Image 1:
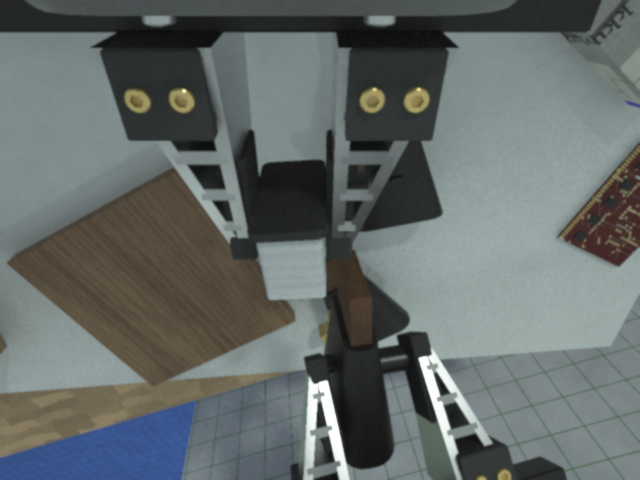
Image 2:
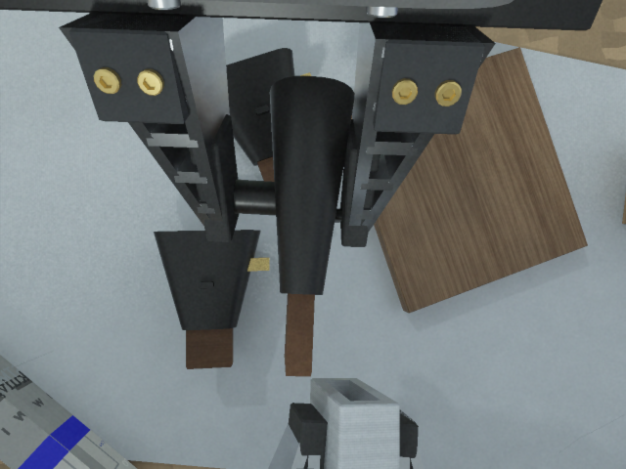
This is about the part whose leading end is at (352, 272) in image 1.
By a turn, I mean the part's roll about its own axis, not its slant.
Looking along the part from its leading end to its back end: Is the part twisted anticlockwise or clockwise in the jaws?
Clockwise

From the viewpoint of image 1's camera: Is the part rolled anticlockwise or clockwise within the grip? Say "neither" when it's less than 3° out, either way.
Clockwise

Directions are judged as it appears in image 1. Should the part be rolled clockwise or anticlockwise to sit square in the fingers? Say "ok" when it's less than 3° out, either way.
Anticlockwise

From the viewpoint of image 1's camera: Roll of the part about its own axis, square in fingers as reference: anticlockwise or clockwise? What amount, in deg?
5° clockwise
